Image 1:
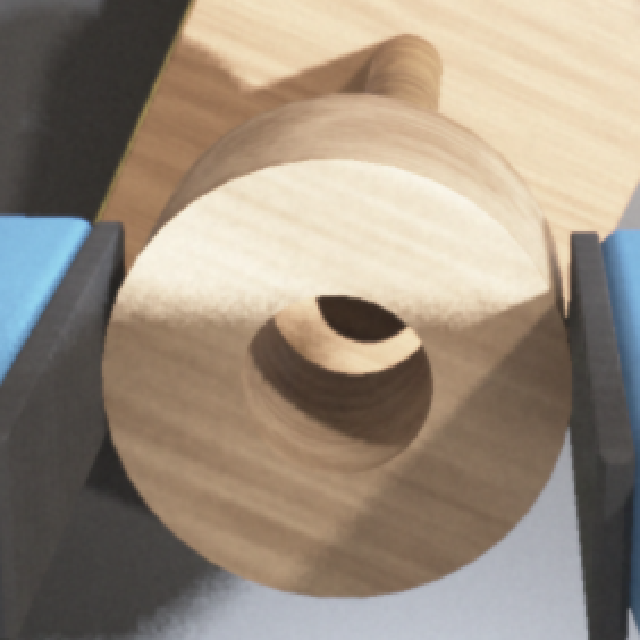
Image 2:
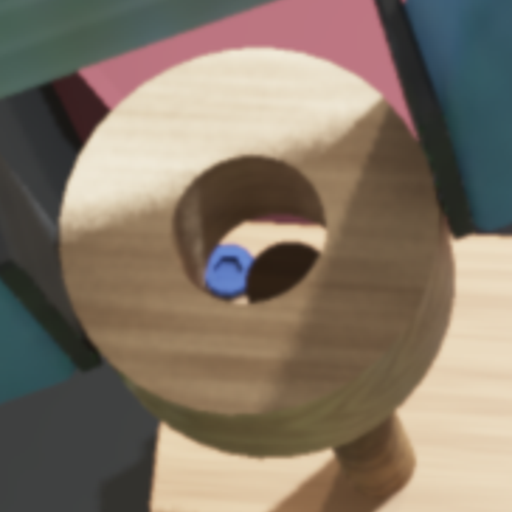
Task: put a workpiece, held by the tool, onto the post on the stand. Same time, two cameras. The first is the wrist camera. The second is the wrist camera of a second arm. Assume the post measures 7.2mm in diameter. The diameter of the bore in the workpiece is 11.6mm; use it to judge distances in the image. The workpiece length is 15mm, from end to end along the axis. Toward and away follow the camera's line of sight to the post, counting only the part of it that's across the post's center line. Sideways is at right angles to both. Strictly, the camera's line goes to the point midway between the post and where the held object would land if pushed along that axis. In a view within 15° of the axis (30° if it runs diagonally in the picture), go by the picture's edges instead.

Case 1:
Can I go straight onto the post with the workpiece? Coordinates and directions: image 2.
Yes. It's lined up and straight, so slide it straight on.
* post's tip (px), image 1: (367, 294)
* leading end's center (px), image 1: (354, 293)
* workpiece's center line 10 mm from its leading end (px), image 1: (342, 353)
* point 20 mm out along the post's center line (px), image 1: (345, 424)
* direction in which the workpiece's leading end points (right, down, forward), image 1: [0.03, -0.21, 0.98]
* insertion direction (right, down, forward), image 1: [0.03, -0.21, 0.98]
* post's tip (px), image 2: (289, 283)
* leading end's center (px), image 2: (277, 285)
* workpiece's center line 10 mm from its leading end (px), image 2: (257, 247)
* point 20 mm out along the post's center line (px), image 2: (249, 204)
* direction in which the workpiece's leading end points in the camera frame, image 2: [0.09, 0.26, 0.96]
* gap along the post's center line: 0.02 cm
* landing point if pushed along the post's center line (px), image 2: (277, 285)
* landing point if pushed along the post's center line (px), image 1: (354, 292)
